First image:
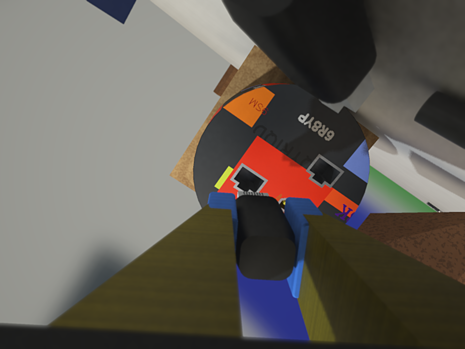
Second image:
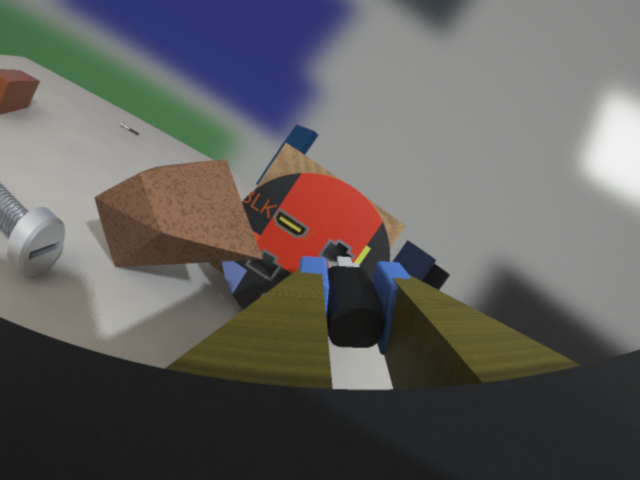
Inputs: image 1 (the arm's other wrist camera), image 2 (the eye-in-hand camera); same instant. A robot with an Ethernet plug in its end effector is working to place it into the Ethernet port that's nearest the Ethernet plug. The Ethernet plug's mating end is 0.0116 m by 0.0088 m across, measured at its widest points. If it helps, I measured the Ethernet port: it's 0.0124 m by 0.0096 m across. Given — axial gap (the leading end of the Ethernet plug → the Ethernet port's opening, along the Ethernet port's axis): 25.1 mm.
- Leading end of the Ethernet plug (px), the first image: (251, 200)

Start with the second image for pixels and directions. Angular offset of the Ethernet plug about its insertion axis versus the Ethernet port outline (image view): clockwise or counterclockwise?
counterclockwise

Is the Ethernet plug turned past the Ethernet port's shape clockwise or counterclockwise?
counterclockwise
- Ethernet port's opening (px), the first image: (249, 179)

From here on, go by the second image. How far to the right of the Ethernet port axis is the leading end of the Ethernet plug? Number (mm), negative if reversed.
0.0
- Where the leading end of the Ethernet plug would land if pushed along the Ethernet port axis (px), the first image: (249, 179)

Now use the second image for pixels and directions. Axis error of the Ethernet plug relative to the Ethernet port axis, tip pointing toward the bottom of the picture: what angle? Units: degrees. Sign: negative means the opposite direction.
-4

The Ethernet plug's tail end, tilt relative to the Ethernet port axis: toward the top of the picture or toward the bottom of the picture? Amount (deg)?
4° down

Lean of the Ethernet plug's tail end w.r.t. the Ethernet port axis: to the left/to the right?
Left
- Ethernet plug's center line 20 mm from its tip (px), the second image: (347, 290)
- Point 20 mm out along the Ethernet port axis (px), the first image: (251, 195)
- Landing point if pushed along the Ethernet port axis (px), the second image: (336, 255)
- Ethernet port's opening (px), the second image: (336, 255)
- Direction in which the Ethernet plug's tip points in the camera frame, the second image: [-0.01, -0.24, 0.97]
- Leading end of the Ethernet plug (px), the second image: (342, 270)
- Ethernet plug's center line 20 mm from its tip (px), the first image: (257, 219)

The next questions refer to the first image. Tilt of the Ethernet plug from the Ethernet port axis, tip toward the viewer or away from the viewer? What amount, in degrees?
3° away

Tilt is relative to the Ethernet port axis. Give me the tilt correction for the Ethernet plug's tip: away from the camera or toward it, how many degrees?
Toward the camera, 3°
